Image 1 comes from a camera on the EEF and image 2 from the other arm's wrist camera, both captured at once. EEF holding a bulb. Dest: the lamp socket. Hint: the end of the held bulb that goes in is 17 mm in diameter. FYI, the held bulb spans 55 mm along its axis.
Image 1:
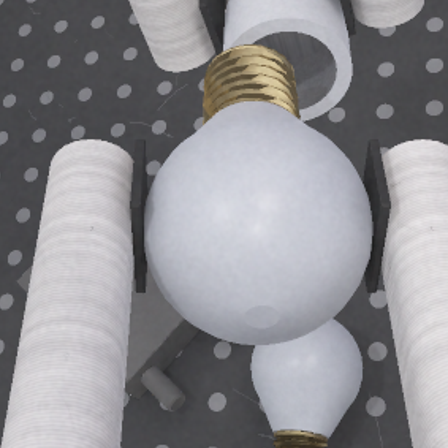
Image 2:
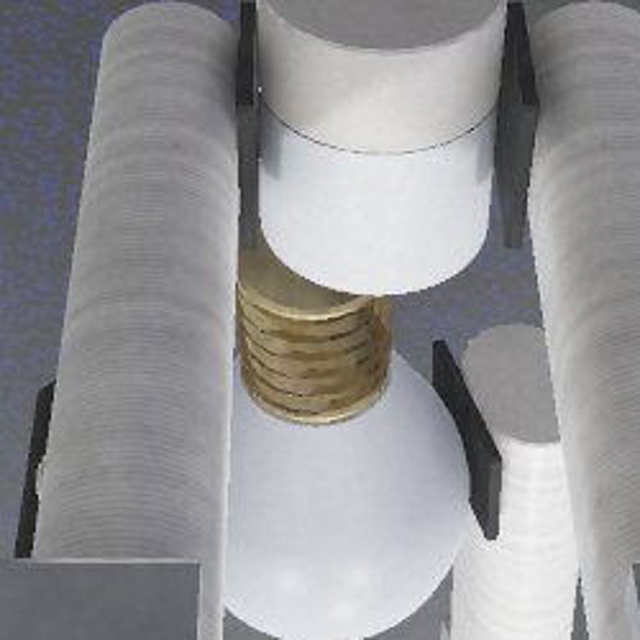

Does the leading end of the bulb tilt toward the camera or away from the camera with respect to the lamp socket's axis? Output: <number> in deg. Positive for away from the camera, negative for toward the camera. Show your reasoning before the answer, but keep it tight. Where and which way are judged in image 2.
Leading end at (312, 255)
50 mm back along its center line: (323, 549)
If it were straight, that would be at (310, 556)
The difference has a component of 7.7 px away from the camera
At about 6.9 px/mm, that's 7.7 / 6.9 = 1.1 mm
Its back end leans asin(1.1 / 50) = 1° that way, so its leading end points toward the camera
So: -1
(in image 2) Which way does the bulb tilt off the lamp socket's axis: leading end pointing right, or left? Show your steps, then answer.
Leading end at (312, 255)
50 mm back along its center line: (323, 549)
If it were straight, that would be at (310, 556)
The difference has a component of 13.4 px right
At about 8.16 px/mm, that's 13.4 / 8.16 = 1.6 mm
Its back end leans asin(1.6 / 50) = 2° that way, so its leading end points left
So: left
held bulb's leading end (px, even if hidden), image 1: (249, 79)
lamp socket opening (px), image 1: (287, 72)
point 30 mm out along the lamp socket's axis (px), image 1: (291, 181)
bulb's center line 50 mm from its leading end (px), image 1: (260, 289)
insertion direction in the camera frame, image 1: [0.03, -0.64, 0.77]
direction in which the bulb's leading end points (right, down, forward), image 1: [0.00, -0.65, 0.76]
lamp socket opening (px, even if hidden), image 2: (373, 213)
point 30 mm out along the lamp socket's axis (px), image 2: (367, 408)
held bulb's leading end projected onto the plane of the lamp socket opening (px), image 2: (312, 231)
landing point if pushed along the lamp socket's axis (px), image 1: (249, 68)
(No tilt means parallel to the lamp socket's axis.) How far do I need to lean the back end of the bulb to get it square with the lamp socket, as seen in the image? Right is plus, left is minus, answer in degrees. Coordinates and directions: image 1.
-2°
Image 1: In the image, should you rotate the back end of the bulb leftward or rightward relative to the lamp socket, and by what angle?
Leftward, 2°
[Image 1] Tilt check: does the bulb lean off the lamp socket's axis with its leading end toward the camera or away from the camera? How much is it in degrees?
toward, 1°
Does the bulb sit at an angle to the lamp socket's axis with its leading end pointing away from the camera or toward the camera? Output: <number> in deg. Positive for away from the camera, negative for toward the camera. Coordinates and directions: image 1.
-1
